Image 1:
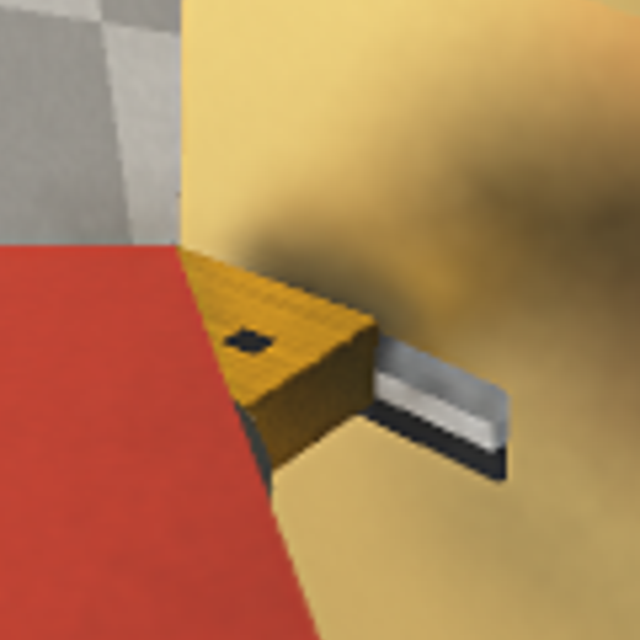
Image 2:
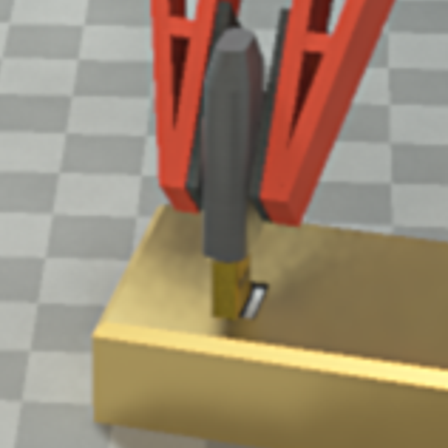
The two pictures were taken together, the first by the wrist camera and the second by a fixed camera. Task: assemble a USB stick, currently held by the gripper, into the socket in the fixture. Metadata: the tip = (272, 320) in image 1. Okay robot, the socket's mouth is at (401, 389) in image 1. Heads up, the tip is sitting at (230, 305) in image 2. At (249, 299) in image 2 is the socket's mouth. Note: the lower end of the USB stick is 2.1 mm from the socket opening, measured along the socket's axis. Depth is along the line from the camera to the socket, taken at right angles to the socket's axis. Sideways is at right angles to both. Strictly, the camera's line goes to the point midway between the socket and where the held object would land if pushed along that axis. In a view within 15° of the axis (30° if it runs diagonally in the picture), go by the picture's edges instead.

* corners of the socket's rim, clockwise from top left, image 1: (302, 296), (510, 392), (505, 486), (299, 387)
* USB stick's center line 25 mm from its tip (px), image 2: (233, 175)
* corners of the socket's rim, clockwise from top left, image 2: (243, 279), (270, 283), (255, 319), (227, 315)
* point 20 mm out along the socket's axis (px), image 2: (250, 202)
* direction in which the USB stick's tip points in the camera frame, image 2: [0.03, 0.93, 0.35]
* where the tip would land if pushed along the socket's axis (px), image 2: (230, 315)
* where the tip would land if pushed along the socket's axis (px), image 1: (301, 305)
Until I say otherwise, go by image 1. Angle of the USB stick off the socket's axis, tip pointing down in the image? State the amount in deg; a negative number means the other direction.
-3.5
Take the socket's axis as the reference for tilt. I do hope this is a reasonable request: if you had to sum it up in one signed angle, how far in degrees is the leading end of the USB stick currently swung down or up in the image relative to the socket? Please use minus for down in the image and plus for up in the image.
+3.5°
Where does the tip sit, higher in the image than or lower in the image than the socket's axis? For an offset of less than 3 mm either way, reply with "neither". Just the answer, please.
higher
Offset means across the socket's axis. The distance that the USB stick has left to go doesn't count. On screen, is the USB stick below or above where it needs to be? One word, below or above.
above
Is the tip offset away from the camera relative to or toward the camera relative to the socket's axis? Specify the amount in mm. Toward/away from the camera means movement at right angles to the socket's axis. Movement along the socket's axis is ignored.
3.3 mm away
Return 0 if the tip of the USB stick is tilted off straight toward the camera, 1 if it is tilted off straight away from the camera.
1
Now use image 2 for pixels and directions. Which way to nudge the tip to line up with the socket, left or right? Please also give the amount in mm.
3.3 mm right
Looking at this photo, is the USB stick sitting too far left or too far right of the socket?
It's sitting too far left.
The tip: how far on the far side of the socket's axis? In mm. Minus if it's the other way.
-5.7
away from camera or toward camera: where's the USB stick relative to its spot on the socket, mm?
toward camera, 5.7 mm
